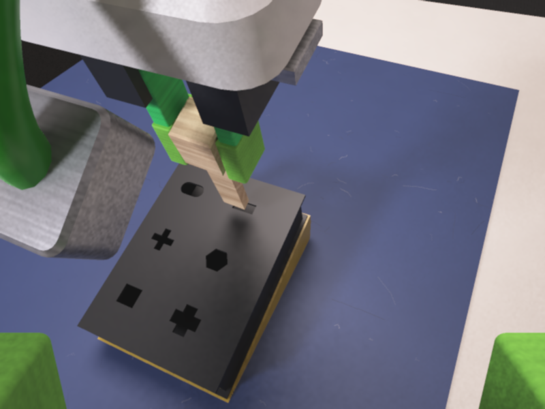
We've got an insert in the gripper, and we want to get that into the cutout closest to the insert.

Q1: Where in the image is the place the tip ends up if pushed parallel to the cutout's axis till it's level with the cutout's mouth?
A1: (240, 211)

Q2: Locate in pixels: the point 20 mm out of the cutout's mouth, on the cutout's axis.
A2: (237, 189)

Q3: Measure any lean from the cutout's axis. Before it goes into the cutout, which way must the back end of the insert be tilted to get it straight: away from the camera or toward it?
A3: The back end must be tilted 9° away from the camera.

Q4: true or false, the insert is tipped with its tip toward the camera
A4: false

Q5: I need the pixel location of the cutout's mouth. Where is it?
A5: (244, 206)

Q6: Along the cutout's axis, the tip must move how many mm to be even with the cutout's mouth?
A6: 12.0 mm

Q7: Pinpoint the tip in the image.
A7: (236, 201)

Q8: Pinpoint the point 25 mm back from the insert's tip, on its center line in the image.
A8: (228, 184)

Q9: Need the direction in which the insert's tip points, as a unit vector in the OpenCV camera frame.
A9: [0.09, 0.36, 0.93]

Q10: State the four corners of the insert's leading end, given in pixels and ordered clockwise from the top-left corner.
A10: (228, 192), (249, 200), (244, 209), (224, 202)

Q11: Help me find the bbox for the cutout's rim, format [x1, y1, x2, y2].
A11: [232, 199, 256, 214]

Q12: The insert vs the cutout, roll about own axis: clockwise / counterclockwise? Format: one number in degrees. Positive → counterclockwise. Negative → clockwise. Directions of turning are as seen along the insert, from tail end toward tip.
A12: 0

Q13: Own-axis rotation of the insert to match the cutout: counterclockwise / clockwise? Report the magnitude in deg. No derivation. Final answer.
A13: 0°

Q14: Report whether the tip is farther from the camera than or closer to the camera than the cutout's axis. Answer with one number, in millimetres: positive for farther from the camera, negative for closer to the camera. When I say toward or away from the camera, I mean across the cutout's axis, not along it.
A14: -2.0

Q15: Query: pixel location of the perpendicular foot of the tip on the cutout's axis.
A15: (240, 196)
